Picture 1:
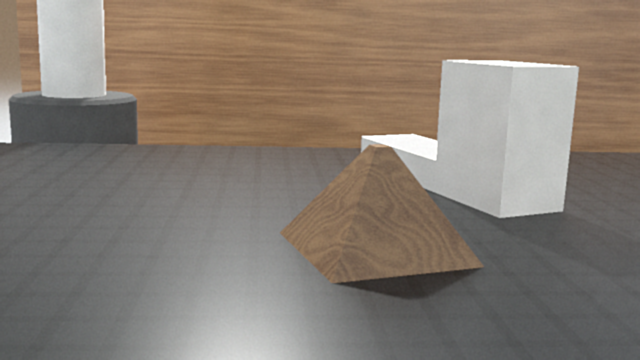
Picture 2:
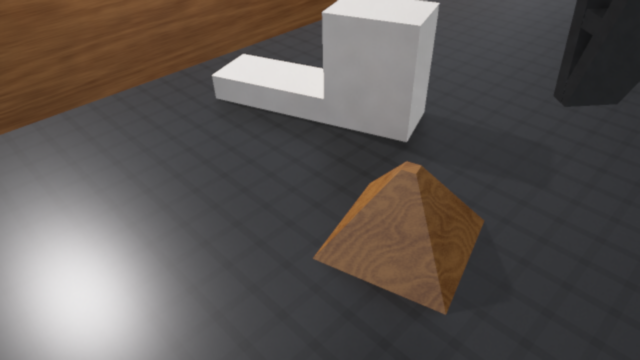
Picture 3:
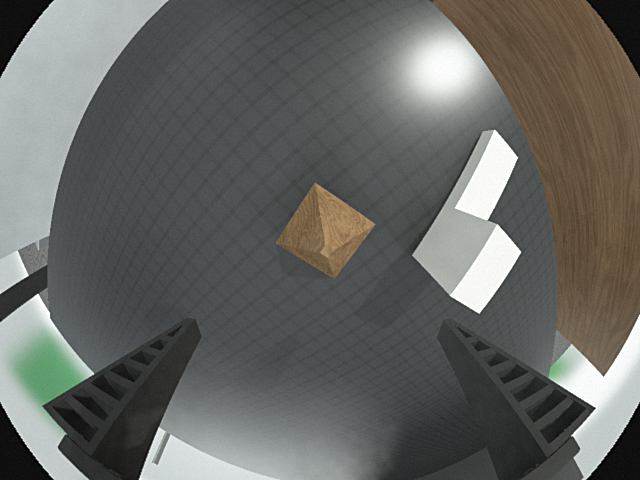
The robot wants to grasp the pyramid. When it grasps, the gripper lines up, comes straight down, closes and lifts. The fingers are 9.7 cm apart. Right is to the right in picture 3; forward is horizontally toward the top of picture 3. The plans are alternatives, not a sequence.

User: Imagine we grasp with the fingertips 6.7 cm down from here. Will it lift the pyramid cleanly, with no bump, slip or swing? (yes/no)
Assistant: no

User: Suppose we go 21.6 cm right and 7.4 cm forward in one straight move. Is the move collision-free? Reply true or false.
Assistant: true

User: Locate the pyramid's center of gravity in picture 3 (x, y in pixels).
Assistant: [325, 237]

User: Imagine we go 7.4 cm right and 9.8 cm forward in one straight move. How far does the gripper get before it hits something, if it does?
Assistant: All the way
